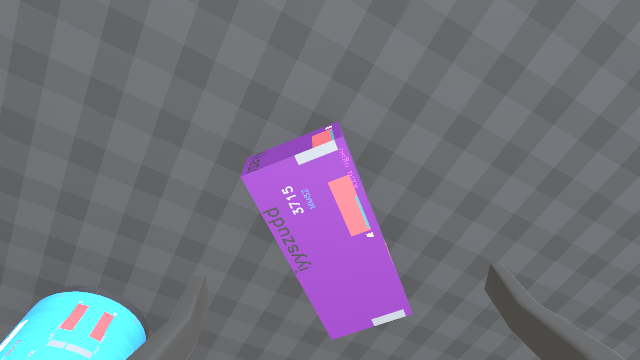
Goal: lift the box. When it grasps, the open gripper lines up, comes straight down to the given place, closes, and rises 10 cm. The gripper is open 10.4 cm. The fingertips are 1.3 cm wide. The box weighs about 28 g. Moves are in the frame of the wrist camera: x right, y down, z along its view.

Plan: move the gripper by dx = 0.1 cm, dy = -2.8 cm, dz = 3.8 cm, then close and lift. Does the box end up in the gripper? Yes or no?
Yes

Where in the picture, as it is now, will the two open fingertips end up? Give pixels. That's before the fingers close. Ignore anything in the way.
(234, 206) and (451, 198)

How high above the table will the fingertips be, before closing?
1.4 cm

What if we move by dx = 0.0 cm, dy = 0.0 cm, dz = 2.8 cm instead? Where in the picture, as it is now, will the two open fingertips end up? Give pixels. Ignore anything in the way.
(227, 270) and (458, 261)

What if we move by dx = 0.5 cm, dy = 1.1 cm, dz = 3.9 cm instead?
(243, 288) and (460, 279)

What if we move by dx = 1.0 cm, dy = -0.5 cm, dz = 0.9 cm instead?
(241, 269) and (503, 258)

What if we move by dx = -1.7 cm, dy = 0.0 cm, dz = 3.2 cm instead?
(192, 268) and (418, 259)
